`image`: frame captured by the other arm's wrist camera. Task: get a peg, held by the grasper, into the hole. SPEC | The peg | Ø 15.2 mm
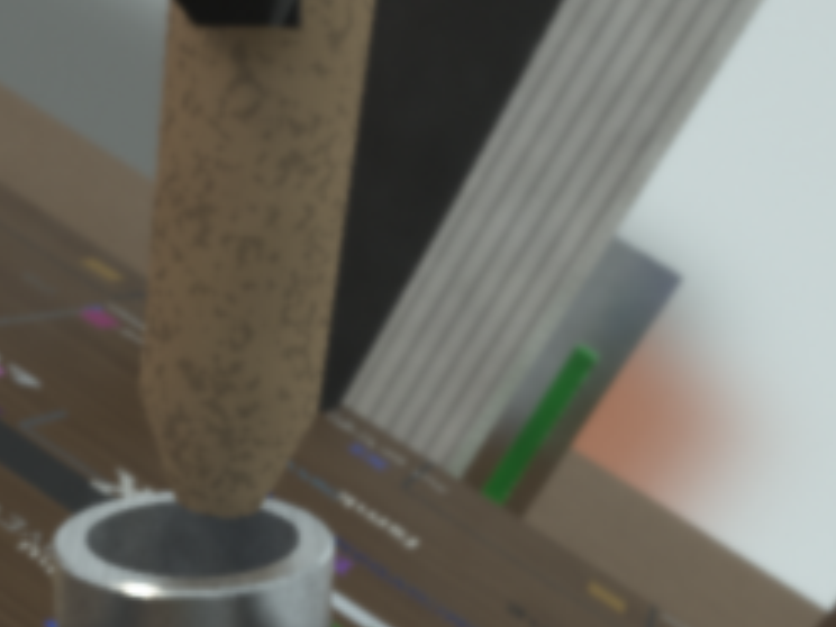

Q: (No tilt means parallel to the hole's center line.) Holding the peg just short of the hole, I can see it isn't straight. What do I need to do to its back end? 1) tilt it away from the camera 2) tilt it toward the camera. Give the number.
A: 1

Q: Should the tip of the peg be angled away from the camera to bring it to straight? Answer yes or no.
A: no

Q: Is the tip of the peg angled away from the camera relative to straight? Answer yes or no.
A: yes

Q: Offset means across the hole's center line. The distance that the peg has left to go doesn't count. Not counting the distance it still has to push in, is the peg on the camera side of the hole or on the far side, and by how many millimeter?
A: On the far side, 6.0 mm.

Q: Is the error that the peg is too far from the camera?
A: Yes

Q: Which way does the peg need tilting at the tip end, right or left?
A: Right

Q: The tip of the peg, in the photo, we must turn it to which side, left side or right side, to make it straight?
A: right

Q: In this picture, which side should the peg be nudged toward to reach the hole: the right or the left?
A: It should be nudged toward the left.
